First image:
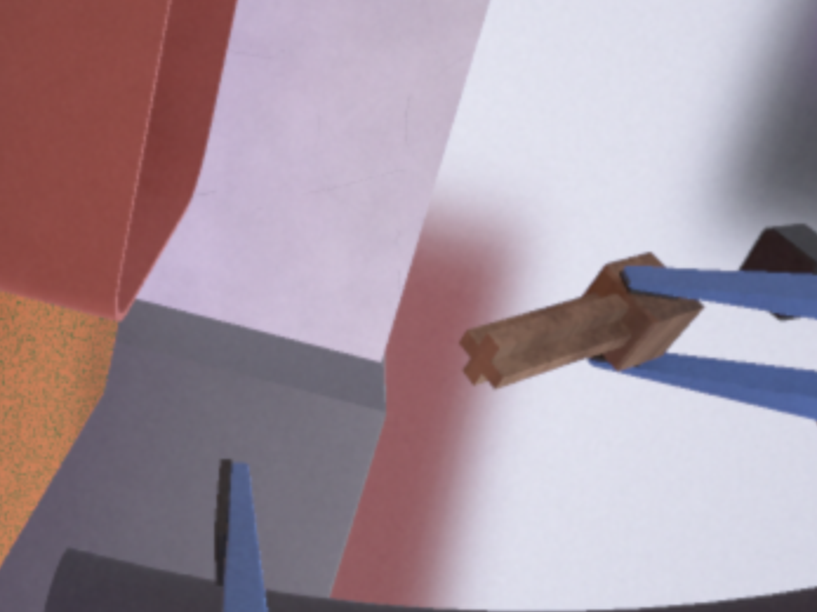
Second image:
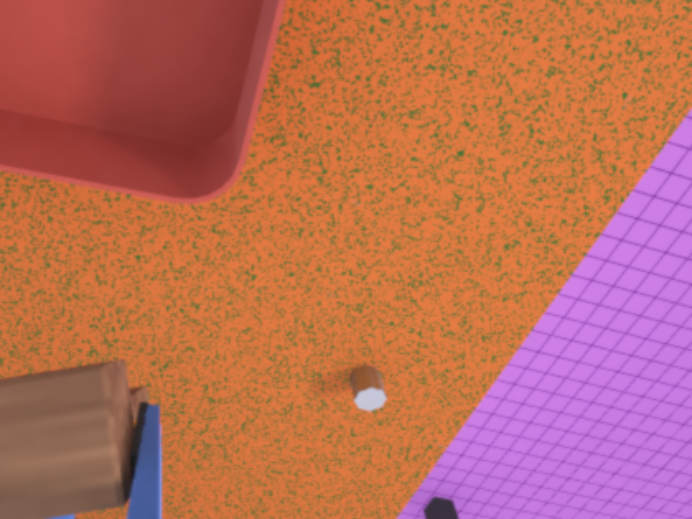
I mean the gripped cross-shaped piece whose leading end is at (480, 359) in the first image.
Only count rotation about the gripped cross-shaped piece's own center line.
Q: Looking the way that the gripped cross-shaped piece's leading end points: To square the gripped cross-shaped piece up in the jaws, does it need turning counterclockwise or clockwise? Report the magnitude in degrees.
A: 9 deg clockwise

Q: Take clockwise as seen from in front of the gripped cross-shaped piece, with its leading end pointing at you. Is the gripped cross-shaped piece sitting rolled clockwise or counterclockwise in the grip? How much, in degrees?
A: 9 deg clockwise

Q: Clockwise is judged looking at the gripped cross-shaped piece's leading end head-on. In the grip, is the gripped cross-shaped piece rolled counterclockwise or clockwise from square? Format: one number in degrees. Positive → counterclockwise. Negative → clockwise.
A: -9
